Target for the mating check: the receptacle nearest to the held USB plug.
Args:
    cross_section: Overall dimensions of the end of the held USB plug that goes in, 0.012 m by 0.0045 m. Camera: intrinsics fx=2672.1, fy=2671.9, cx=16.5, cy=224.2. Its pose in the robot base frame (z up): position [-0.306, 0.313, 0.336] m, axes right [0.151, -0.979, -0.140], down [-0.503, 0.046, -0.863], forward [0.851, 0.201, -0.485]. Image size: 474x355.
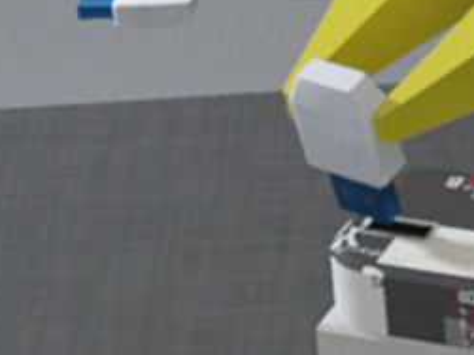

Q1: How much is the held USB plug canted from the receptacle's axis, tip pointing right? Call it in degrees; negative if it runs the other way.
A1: 9
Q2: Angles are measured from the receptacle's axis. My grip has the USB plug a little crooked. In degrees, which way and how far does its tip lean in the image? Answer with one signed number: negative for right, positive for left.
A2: -9°
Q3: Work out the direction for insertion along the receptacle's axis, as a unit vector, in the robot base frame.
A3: [0.00, 0.00, -1.00]
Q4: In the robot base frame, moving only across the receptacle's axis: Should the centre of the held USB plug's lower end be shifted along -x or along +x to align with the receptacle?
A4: -x
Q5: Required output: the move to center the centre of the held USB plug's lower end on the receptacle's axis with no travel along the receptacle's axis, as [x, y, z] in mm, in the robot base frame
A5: [-2.3, -5.2, 0.0]
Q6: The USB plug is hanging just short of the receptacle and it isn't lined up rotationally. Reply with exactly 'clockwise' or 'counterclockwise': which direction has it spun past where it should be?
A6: clockwise
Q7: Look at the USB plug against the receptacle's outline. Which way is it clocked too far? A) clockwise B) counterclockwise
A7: A
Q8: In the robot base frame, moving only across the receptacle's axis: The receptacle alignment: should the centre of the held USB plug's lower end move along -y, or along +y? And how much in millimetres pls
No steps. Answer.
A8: -y, 5.2 mm
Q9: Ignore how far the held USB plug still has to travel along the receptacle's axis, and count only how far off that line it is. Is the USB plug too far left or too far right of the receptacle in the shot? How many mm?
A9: Left, 5.0 mm
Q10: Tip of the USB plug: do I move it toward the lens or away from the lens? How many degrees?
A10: Toward the lens, 12°
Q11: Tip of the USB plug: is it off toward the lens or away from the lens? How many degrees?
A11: Away from the lens, 12°
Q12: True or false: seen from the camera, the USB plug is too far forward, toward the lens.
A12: False
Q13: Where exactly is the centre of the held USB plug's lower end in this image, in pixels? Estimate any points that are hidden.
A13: (370, 210)
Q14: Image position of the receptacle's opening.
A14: (399, 228)
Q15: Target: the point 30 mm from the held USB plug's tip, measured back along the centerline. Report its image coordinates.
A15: (335, 92)
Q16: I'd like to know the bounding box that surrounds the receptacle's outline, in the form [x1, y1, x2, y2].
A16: [362, 216, 435, 239]
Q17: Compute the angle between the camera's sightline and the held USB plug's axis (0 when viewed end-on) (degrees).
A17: 49°
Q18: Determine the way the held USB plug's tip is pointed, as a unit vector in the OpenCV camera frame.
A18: [0.30, 0.72, 0.63]
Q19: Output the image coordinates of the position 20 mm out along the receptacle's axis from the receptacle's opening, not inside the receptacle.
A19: (391, 135)
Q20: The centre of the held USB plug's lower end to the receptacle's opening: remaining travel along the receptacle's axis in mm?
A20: 2.9 mm
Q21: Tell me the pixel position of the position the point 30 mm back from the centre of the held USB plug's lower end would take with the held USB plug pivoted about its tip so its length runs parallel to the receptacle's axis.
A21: (358, 69)
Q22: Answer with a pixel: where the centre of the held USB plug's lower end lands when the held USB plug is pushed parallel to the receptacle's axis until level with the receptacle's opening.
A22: (372, 223)
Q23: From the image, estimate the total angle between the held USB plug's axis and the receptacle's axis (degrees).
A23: 15°
